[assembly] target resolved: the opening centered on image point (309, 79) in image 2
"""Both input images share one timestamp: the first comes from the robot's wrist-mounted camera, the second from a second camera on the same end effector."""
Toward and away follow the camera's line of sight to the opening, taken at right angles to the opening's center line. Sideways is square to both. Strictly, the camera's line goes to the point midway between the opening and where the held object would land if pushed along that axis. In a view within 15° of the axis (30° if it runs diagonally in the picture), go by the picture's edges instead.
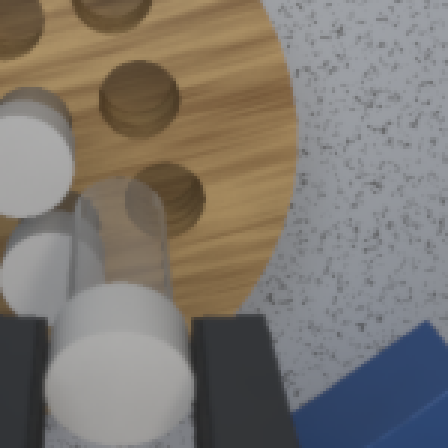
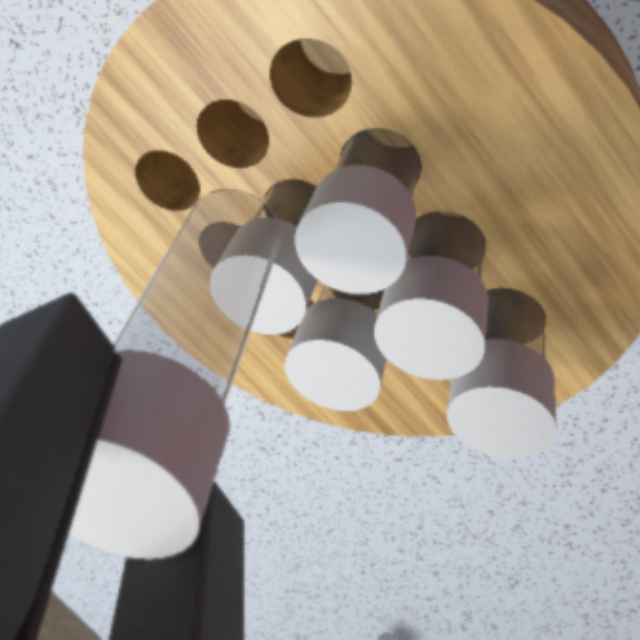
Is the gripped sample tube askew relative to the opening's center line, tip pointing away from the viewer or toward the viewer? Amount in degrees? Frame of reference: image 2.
away, 5°
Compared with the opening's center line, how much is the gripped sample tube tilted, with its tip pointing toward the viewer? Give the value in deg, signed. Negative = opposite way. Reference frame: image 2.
-5
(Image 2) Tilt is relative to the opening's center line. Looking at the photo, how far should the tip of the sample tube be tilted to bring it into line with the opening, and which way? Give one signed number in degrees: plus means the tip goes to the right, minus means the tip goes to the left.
4°
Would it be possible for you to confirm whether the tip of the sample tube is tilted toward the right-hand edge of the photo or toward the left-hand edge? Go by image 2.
It is tilted toward the left-hand edge.
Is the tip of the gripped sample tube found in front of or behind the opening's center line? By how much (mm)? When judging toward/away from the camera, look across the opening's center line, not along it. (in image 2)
behind, 13.3 mm
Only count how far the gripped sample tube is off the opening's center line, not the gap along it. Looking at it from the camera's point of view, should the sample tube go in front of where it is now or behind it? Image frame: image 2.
front
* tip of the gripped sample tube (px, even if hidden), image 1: [119, 215]
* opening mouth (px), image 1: [165, 200]
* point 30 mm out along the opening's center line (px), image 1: [174, 254]
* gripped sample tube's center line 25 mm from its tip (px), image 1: [119, 286]
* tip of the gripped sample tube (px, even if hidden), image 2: [236, 226]
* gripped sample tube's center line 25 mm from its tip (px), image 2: [191, 325]
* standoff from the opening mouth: 33.9 mm
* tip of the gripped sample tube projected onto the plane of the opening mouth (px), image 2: [292, 134]
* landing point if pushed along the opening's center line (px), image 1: [117, 160]
